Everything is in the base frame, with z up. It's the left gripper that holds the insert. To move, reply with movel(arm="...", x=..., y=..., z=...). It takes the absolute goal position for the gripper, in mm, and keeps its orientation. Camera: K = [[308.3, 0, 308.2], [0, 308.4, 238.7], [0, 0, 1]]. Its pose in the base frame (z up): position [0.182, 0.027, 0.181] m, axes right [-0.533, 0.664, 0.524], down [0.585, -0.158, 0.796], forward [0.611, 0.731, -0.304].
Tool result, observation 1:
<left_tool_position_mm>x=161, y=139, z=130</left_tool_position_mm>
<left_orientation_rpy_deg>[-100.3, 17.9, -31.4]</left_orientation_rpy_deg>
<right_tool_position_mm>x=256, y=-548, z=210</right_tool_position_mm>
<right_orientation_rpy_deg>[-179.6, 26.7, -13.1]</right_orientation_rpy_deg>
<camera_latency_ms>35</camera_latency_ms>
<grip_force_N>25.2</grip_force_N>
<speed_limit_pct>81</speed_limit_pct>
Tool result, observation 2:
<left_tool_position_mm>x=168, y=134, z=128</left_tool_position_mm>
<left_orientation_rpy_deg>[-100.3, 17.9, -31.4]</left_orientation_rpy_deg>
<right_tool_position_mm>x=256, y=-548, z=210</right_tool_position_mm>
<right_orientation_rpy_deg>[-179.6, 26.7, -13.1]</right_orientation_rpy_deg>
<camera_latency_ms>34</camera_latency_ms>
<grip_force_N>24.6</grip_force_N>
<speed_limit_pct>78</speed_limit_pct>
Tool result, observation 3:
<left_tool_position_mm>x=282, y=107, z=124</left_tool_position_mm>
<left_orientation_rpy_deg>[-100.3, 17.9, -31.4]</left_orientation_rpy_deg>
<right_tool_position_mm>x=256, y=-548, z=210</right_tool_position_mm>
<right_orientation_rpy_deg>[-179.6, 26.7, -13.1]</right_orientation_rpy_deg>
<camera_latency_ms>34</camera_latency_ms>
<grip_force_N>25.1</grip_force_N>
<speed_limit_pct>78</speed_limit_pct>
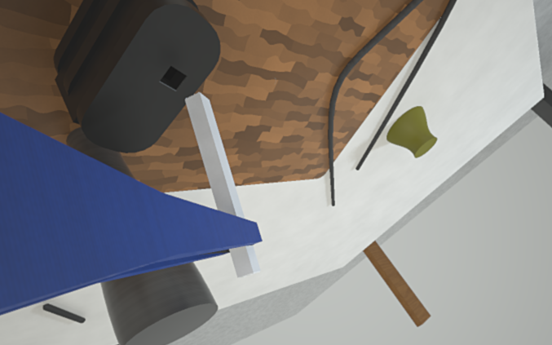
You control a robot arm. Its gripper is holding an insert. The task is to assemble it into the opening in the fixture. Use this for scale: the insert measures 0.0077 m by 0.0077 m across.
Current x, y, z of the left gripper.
x=282, y=107, z=124
